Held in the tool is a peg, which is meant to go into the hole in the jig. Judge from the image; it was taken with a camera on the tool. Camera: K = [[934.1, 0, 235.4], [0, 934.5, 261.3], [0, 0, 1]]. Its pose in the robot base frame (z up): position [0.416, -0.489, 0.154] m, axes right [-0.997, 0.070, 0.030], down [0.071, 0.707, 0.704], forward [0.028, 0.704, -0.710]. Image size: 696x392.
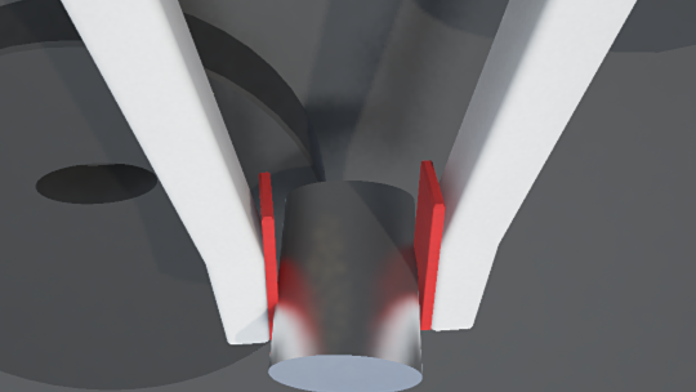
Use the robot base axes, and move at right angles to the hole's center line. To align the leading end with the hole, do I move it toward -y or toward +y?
+y
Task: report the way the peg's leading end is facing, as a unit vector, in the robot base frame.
[-0.13, -0.01, -0.99]
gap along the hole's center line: 12.3 mm
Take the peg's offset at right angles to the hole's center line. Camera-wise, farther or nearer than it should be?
Nearer
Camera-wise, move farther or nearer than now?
Farther
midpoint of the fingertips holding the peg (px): (346, 312)
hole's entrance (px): (96, 183)
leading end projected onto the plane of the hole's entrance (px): (341, 157)
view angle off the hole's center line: 40 deg
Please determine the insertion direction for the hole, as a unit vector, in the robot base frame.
[0.00, 0.00, -1.00]
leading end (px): (349, 200)
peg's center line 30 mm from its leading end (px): (345, 328)
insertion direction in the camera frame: [-0.03, -0.70, 0.71]
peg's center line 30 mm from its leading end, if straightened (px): (372, 327)
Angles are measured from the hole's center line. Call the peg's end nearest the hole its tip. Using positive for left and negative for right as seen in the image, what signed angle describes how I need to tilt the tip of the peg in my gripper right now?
8°
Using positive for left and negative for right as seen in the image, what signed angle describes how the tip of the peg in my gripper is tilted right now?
-8°
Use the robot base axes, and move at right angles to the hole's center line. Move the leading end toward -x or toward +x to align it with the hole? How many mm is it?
+x, 46.6 mm
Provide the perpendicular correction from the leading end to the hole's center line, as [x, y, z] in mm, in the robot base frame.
[46.6, 2.1, 0.0]
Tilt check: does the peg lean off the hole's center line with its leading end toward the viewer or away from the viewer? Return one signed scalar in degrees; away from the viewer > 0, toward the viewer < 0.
-1
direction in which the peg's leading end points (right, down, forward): [0.10, -0.71, 0.70]
